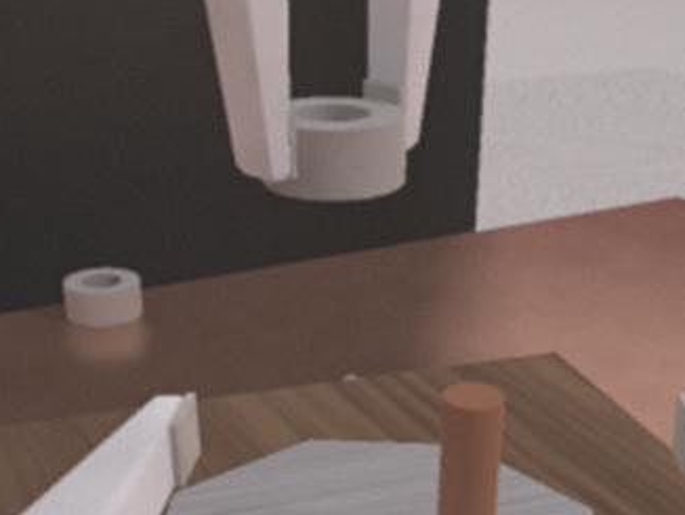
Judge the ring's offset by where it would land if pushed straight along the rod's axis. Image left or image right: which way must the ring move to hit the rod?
Image right
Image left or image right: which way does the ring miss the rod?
Image left
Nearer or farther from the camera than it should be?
farther
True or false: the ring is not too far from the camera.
False
